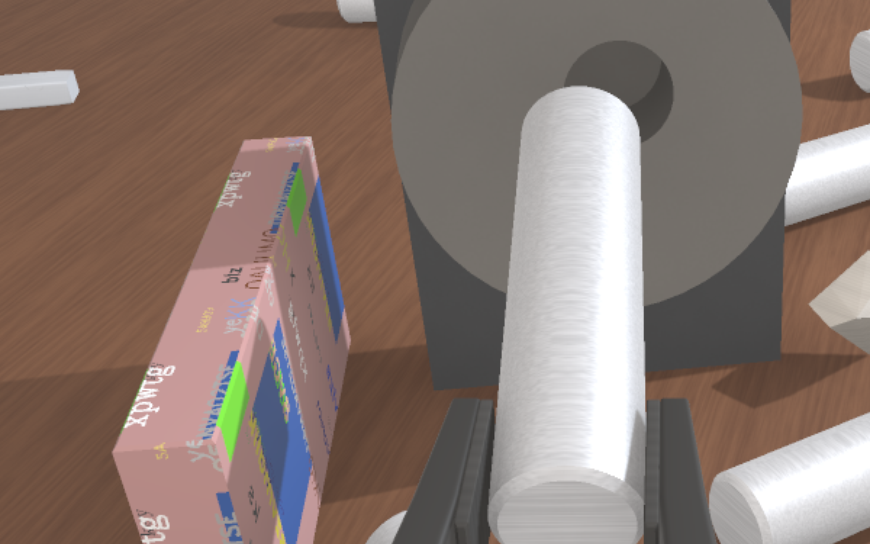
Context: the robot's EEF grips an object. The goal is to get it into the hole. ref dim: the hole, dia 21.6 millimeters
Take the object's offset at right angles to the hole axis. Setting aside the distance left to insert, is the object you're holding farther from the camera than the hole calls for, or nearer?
Nearer

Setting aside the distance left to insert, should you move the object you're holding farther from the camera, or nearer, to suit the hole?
Farther

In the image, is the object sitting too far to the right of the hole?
No

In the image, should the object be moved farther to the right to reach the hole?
Yes

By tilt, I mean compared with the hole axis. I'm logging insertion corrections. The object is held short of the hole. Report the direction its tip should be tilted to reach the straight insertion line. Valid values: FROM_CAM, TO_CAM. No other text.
FROM_CAM

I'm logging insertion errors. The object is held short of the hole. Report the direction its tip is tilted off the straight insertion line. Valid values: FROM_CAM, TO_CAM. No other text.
TO_CAM

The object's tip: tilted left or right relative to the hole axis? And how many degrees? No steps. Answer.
right, 7°

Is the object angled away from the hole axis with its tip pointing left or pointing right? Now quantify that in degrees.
right, 7°
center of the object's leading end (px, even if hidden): (581,133)
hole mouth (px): (618,95)
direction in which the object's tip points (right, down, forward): [-0.03, -0.73, 0.68]
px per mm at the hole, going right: 5.2
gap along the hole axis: 19.2 mm
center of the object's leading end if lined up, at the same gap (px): (628,133)
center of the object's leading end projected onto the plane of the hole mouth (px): (574,96)
